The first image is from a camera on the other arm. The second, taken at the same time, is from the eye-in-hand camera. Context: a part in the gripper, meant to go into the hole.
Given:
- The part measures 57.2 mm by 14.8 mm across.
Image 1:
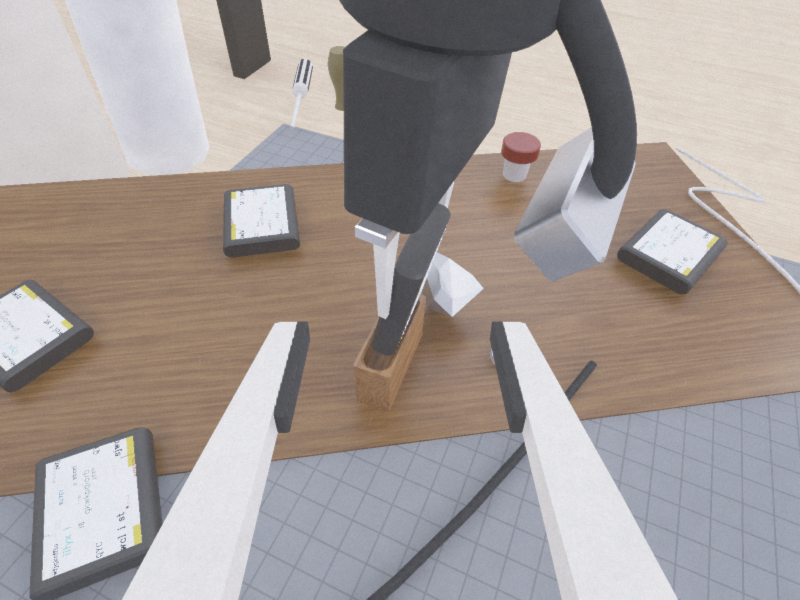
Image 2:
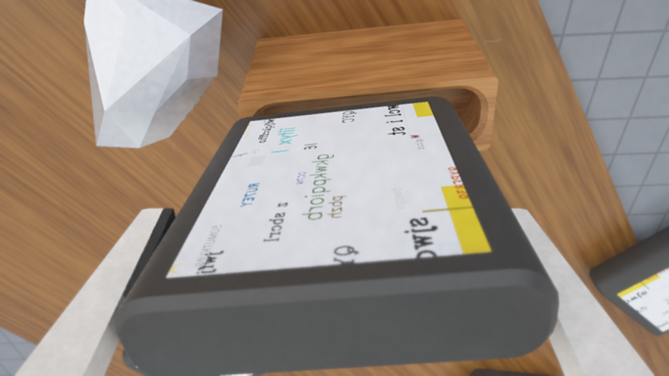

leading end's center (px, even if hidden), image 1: (396, 317)
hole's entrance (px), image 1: (391, 328)
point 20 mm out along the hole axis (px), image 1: (392, 306)
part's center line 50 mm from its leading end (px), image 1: (416, 261)
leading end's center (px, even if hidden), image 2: (341, 132)
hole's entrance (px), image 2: (368, 126)
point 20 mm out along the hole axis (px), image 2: (373, 173)
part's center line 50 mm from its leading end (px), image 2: (334, 249)
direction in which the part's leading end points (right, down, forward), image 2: [0.04, -0.48, 0.88]
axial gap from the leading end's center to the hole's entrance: 2.7 mm
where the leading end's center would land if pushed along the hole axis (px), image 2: (341, 127)
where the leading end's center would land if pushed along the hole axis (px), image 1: (396, 320)
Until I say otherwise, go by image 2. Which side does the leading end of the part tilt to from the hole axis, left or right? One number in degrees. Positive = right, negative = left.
1
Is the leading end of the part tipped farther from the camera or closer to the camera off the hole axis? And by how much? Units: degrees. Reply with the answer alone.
farther, 11 degrees
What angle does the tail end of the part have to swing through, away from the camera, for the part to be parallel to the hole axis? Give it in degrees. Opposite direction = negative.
11
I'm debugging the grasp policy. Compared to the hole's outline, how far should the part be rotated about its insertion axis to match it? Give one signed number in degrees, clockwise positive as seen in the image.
2°
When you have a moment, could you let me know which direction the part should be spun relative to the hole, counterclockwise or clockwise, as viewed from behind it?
Clockwise
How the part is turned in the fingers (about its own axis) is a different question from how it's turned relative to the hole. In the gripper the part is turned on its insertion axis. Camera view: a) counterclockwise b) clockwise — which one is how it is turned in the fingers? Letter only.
a
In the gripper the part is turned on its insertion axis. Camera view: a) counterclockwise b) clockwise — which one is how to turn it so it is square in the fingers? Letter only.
b
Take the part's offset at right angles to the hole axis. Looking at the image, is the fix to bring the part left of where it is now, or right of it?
The fix is to bring it right.
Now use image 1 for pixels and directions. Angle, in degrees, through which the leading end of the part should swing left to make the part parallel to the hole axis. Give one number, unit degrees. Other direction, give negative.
-11
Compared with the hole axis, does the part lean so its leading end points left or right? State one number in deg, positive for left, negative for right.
11
